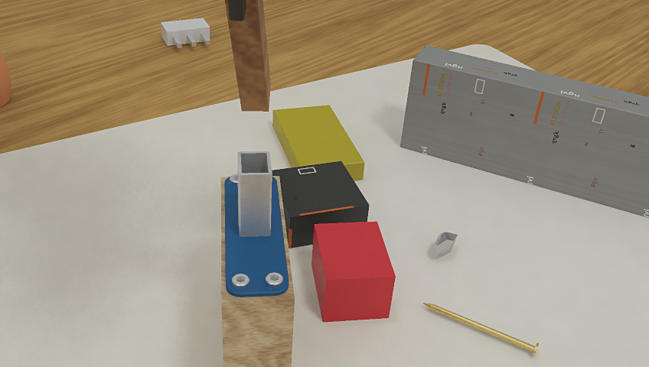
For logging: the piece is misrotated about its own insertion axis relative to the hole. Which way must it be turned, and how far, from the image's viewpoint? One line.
counterclockwise 7 degrees
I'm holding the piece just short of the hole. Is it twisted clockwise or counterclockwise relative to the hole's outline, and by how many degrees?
Clockwise, 7 degrees.
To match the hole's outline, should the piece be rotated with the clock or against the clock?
against
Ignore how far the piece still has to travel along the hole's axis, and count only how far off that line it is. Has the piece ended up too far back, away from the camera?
No
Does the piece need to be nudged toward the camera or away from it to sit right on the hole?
Away from it
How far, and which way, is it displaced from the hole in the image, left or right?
1 mm right
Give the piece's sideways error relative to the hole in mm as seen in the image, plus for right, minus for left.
+1 mm
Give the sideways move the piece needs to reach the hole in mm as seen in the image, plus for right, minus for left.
-1 mm
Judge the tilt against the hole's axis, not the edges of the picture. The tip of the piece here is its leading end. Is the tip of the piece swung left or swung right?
It's swung right.
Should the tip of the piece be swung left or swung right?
It should be swung left.
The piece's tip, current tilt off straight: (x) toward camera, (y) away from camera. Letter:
y
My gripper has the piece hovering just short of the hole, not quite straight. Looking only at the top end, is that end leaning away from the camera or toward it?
Toward the camera.
